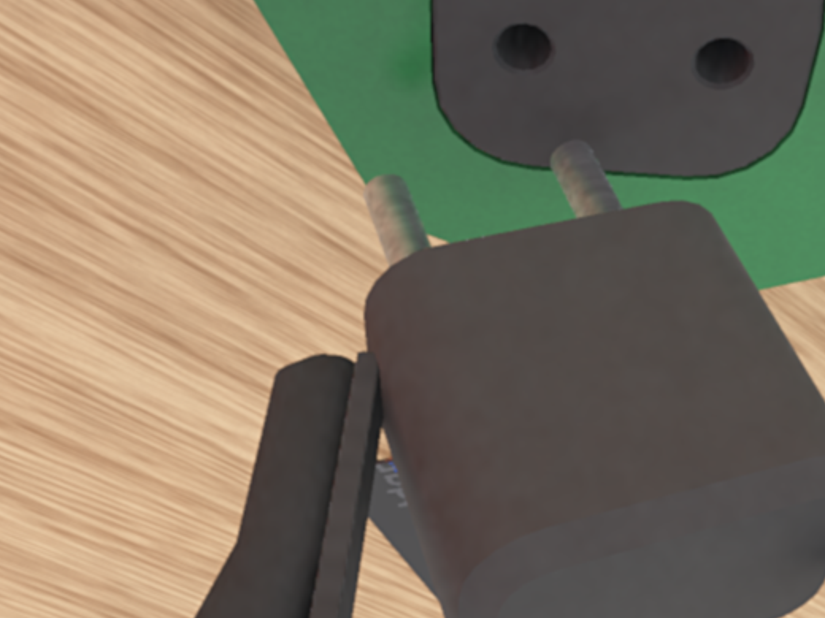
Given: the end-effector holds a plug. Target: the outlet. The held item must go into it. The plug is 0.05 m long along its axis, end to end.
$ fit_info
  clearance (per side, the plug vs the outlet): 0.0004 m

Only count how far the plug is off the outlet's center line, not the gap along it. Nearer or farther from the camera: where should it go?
nearer
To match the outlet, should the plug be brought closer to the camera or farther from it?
Closer
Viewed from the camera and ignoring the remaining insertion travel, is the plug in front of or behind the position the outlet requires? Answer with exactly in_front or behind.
behind
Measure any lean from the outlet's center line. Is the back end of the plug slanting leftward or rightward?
It slants rightward.
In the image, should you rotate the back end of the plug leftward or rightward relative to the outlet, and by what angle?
Leftward, 21°
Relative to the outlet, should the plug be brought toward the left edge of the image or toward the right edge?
It should be brought toward the right edge.
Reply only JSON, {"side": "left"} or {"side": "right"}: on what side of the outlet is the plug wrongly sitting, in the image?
{"side": "left"}
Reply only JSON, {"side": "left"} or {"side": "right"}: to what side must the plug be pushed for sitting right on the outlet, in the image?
{"side": "right"}
